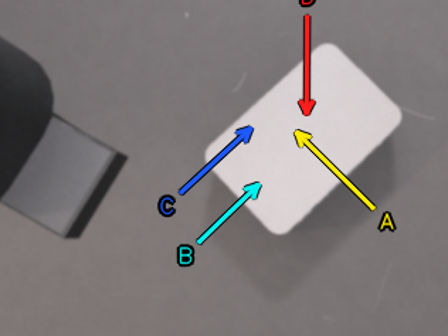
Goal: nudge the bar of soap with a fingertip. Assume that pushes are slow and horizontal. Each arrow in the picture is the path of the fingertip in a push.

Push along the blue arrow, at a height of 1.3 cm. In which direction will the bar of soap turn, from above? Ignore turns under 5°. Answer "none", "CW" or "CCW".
CW
